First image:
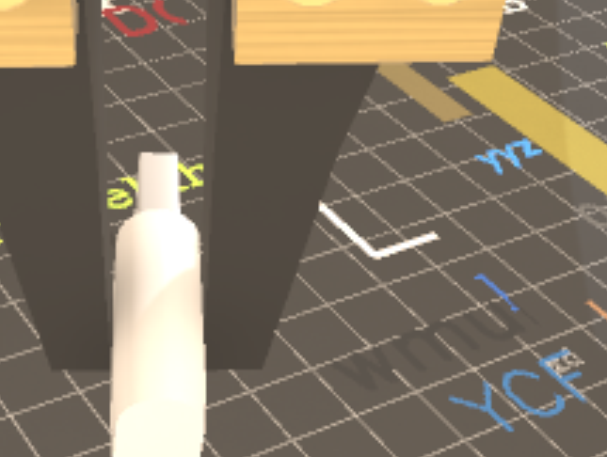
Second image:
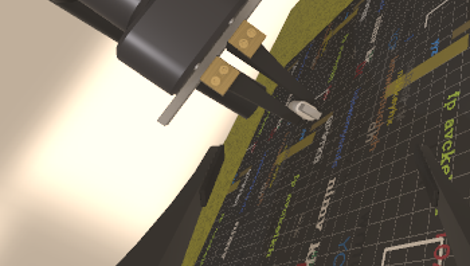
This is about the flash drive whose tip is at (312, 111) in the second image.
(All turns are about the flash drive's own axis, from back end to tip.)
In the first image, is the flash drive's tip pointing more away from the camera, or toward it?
away
